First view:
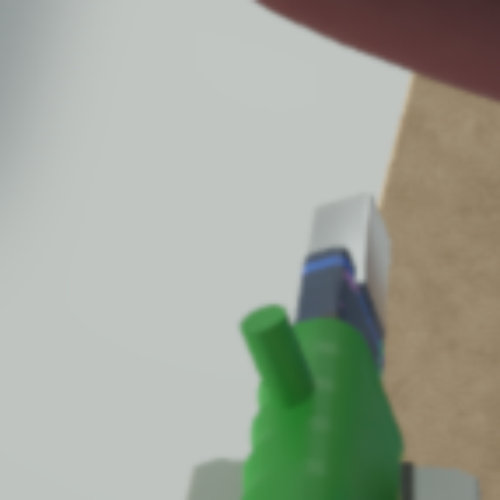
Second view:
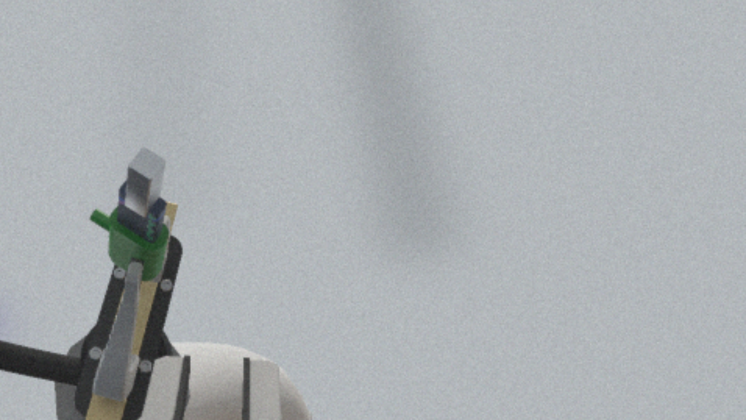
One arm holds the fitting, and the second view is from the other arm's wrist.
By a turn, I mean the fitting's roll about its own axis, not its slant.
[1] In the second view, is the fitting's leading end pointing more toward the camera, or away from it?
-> toward
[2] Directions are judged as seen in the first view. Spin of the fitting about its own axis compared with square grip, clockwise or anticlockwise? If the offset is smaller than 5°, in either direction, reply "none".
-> anticlockwise
